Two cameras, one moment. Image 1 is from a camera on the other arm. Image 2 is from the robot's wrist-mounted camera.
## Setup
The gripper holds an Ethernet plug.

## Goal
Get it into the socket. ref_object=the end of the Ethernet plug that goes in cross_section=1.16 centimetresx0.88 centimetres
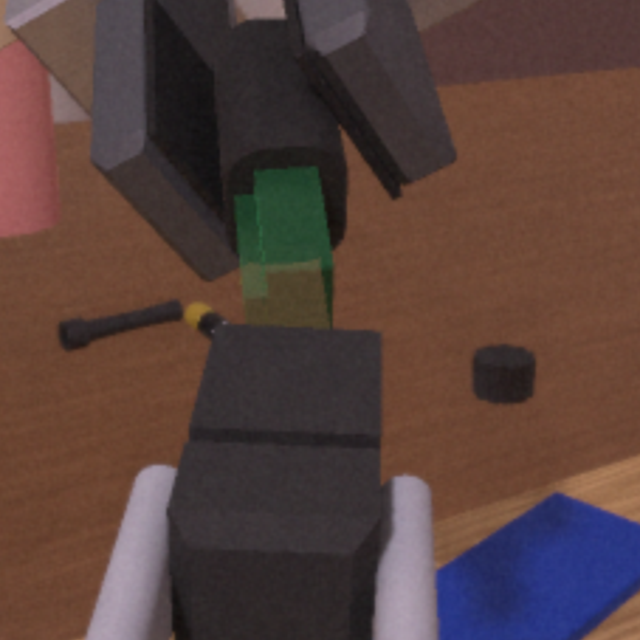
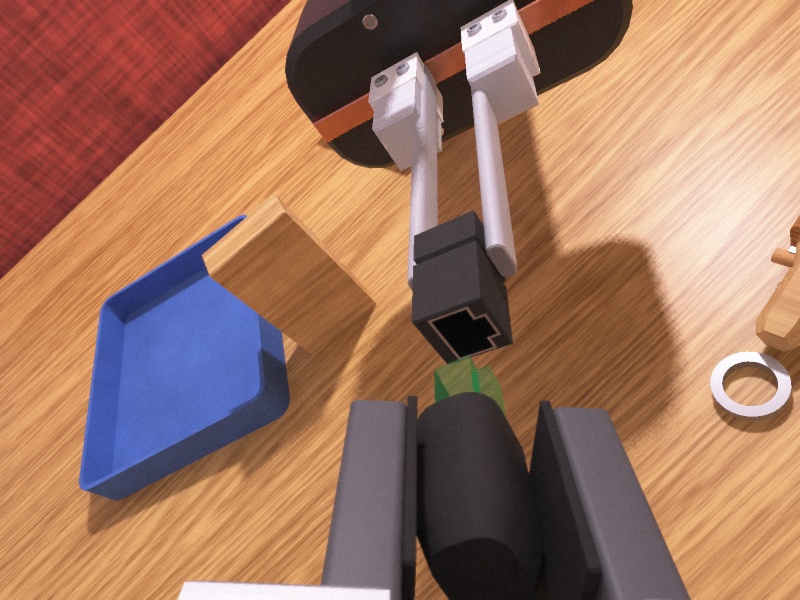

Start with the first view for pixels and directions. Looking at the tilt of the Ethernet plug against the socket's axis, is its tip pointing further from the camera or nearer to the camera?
Further

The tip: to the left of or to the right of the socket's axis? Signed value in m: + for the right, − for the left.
-0.0009

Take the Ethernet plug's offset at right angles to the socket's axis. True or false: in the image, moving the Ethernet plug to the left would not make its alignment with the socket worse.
False

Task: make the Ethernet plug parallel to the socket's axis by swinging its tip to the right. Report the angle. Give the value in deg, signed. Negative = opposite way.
-11

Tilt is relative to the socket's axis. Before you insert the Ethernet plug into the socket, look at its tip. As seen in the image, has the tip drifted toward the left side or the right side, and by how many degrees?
The right side, 11 degrees

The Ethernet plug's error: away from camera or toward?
Toward the camera.

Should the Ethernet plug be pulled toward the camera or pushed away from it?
pushed

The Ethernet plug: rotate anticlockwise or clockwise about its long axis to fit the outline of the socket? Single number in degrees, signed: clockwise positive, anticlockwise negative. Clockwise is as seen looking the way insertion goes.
-2
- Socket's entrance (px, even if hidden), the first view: x=298, y=397
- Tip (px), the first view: x=300, y=310
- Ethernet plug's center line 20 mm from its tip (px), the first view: x=282, y=177
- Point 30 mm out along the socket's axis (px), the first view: x=316, y=250
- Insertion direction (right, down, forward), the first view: [0.00, 0.48, -0.88]
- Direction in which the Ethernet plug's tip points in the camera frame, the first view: [0.15, 0.73, -0.66]
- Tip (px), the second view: x=466, y=386
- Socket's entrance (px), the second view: x=463, y=334
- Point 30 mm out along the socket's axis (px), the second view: x=469, y=477
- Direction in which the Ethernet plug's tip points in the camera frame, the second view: [0.05, -0.44, 0.90]
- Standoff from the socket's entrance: 0.0135 m
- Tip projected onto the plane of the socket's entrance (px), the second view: x=463, y=329
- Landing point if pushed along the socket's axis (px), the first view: x=290, y=383
